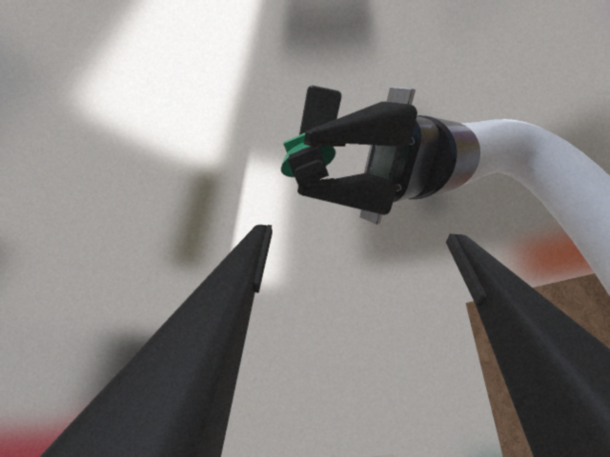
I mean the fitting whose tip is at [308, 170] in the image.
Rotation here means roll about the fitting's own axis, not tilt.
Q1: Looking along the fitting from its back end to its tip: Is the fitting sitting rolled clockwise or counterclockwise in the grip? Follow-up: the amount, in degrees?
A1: 29° clockwise
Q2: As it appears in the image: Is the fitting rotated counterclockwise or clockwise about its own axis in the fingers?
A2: counterclockwise
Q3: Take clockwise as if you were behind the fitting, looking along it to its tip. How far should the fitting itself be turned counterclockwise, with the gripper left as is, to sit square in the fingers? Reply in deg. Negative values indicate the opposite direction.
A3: 29
